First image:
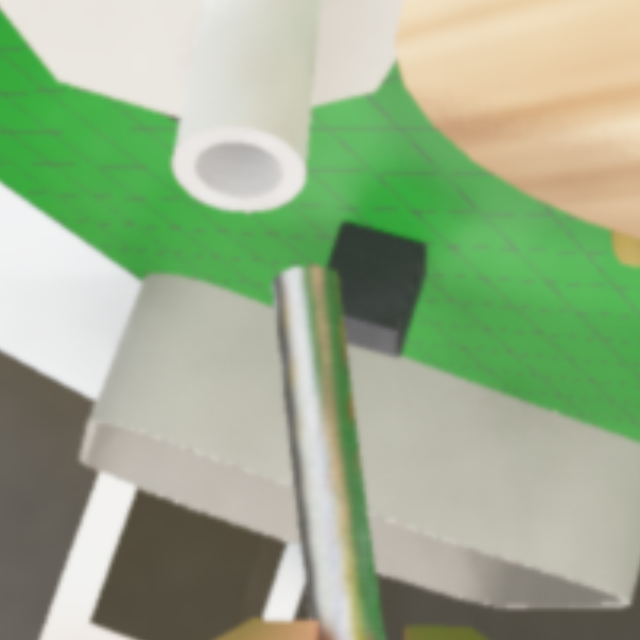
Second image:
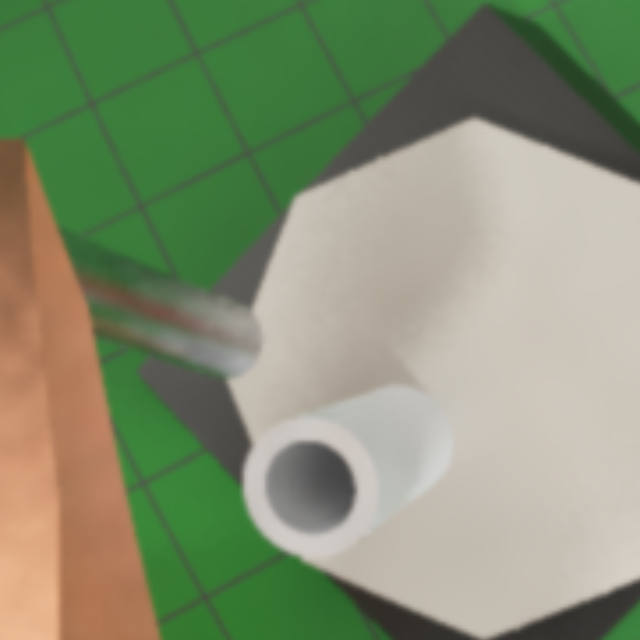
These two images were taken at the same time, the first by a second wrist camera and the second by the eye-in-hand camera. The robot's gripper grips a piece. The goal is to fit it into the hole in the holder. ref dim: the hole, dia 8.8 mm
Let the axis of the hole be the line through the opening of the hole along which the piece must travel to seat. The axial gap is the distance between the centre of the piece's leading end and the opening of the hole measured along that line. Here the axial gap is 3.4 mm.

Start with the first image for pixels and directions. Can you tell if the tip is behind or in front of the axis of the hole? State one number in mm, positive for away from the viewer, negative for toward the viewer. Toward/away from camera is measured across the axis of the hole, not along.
12.6
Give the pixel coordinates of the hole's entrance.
(238, 170)
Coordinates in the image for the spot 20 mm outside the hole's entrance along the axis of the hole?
(215, 346)
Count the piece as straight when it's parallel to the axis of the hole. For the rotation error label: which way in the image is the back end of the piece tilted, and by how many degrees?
Right, 11°
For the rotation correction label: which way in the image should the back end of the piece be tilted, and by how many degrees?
Left, 11°
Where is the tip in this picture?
(305, 279)
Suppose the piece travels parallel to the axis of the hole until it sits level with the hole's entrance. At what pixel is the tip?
(307, 253)
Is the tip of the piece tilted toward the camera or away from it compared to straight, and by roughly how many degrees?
Toward the camera, 11°
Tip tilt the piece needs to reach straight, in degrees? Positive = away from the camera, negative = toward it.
+11°
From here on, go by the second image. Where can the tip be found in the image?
(229, 341)
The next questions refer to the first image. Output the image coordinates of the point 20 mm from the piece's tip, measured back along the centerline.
(326, 466)
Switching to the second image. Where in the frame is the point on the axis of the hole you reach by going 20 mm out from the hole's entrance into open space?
(239, 524)
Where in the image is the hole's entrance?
(310, 487)
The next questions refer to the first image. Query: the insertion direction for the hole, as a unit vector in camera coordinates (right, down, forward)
[0.02, -0.77, 0.64]
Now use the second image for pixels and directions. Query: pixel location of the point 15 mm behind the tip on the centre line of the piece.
(141, 308)
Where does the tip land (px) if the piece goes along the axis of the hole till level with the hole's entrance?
(241, 339)
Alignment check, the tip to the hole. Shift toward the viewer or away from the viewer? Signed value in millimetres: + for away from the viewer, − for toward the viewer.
-1.9
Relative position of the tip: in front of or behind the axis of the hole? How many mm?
1.9 mm behind
